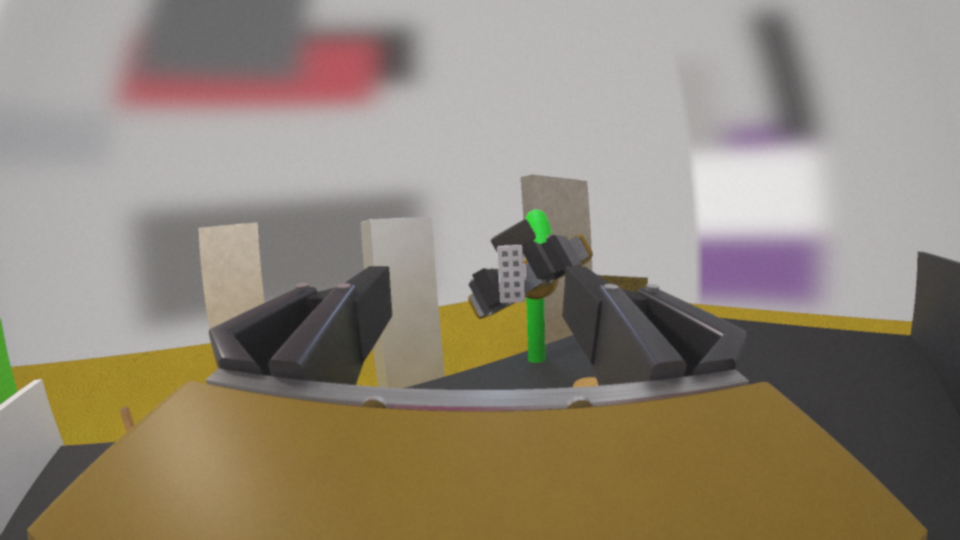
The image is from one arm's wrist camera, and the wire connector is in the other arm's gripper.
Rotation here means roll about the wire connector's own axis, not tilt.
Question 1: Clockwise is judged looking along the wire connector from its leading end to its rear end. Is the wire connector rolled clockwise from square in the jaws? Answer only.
Yes
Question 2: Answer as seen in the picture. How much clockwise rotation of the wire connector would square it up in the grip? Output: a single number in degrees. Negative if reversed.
-26
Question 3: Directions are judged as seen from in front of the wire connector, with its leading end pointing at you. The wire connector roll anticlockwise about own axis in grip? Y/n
No
